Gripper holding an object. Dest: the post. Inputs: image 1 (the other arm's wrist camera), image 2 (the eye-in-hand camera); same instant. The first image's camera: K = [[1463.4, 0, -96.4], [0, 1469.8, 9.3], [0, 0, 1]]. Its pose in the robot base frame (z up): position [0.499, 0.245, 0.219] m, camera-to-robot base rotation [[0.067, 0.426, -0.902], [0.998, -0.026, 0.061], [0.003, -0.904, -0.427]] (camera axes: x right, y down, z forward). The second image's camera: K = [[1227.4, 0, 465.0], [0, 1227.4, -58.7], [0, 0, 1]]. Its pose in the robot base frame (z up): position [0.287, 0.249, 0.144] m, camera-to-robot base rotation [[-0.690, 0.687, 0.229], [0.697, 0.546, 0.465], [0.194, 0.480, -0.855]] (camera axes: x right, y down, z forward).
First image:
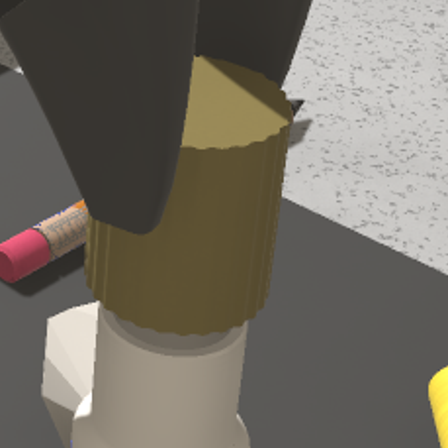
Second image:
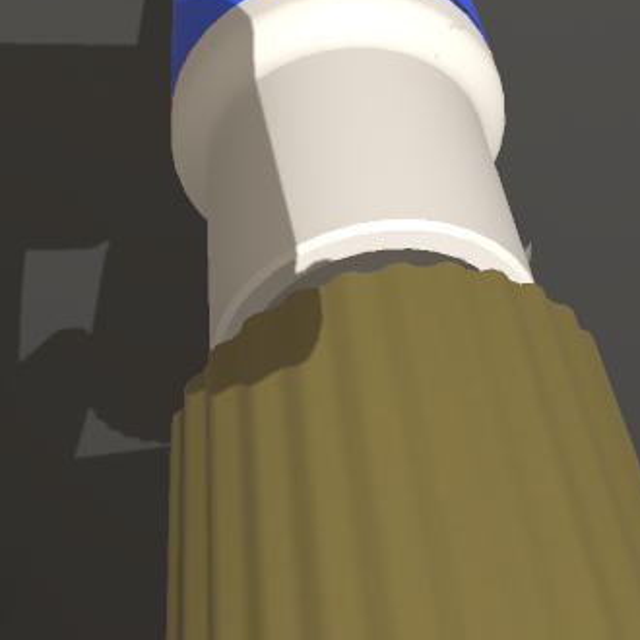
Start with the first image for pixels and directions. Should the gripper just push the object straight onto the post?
Yes. It's lined up and straight, so guide it straight on.
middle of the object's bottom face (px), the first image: [175, 278]
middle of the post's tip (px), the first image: [172, 311]
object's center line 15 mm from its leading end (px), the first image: [184, 189]
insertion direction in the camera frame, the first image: [0.00, 0.90, 0.43]
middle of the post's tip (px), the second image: [381, 353]
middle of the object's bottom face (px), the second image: [394, 426]
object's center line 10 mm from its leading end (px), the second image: [420, 579]
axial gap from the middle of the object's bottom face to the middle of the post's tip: 0.0058 m
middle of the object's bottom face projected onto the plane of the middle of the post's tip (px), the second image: [381, 352]
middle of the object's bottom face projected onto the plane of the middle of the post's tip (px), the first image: [172, 311]
